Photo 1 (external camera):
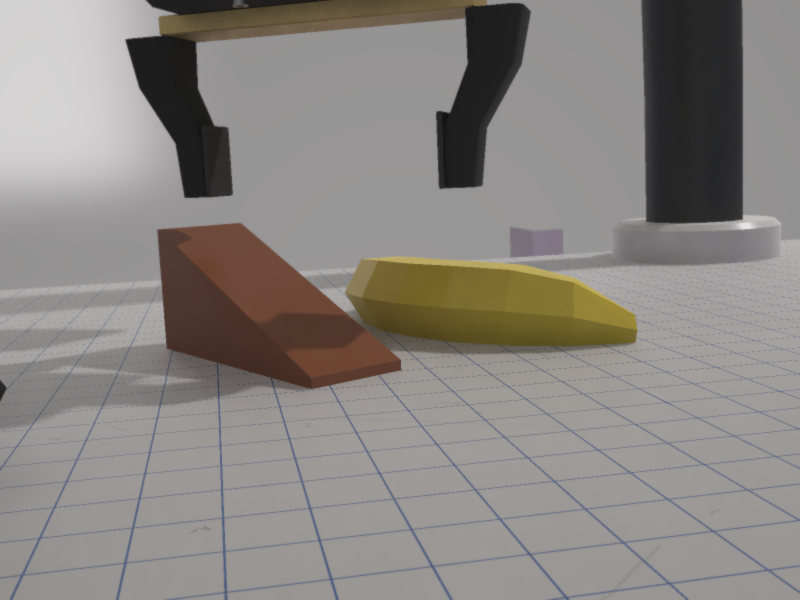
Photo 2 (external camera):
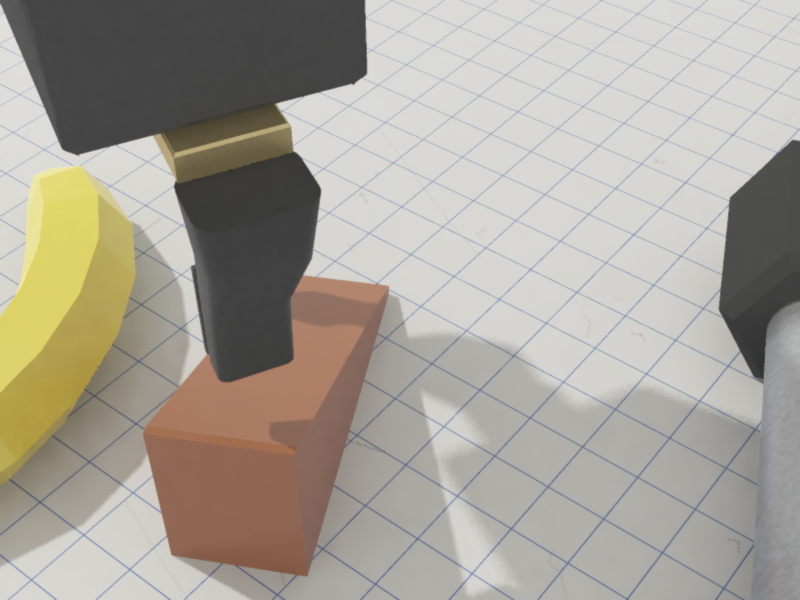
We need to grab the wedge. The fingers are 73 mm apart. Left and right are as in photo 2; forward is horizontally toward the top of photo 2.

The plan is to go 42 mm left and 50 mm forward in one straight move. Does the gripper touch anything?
No
